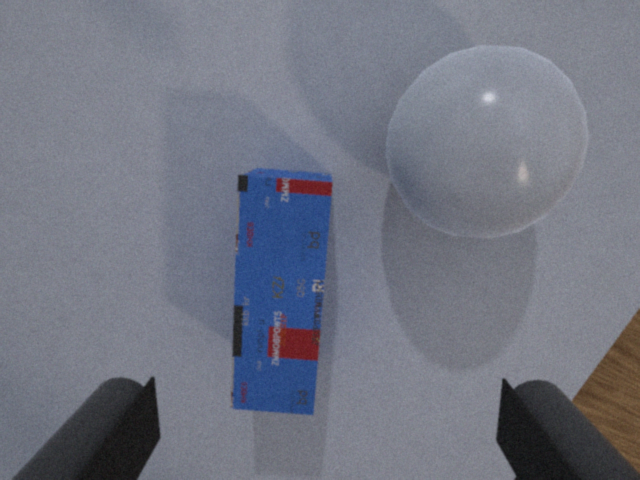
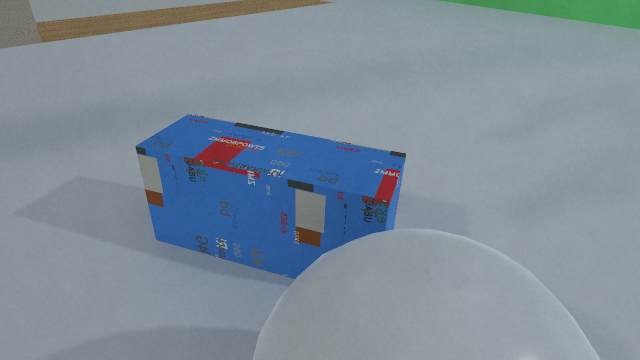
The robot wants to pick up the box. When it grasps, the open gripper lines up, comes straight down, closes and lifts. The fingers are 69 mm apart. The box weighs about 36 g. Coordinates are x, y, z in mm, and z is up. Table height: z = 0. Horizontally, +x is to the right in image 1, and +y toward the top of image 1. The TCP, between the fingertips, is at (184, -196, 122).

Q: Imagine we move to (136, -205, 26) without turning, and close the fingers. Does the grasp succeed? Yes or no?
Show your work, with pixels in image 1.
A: Open fingertips: (135, 289) and (295, 289)
Their height above the table: 26 mm
Way in: a finger hits the box at (292, 315).
Answer: No
